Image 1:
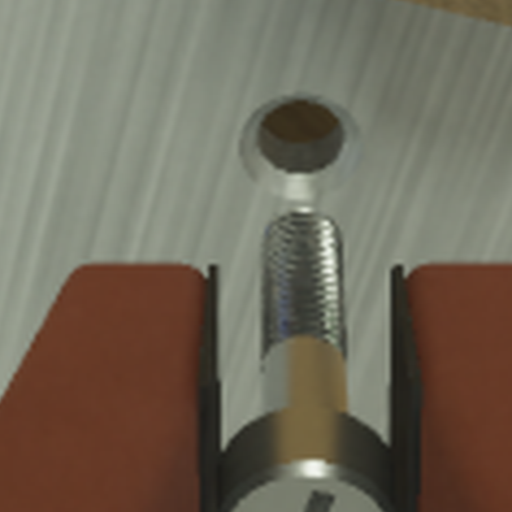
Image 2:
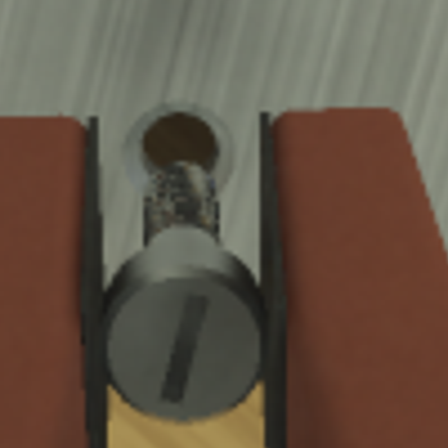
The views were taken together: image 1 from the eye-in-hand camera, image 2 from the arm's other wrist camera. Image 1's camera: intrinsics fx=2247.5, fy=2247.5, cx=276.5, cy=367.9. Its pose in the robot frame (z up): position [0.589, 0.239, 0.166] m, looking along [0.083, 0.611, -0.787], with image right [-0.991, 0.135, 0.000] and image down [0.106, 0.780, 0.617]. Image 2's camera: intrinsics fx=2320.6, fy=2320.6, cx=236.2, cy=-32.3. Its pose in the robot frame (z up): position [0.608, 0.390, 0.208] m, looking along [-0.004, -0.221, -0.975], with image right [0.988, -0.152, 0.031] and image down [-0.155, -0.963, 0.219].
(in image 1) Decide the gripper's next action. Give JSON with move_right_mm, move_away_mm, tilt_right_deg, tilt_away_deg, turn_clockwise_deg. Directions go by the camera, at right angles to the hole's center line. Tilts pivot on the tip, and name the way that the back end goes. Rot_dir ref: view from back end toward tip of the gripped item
{"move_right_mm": 0.0, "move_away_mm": -0.3, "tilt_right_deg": 0, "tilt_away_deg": 0, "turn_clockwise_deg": 0}
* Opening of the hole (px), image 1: [301, 147]
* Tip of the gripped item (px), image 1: [302, 238]
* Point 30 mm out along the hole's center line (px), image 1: [304, 389]
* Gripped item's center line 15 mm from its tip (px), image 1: [304, 364]
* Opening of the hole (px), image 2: [179, 155]
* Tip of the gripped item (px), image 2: [180, 195]
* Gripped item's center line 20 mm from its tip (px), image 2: [182, 283]
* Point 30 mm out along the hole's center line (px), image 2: [182, 278]
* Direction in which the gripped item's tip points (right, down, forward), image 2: [-0.03, -0.22, 0.98]
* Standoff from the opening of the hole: 11.9 mm
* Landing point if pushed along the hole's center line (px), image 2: [179, 151]
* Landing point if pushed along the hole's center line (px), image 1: [300, 151]
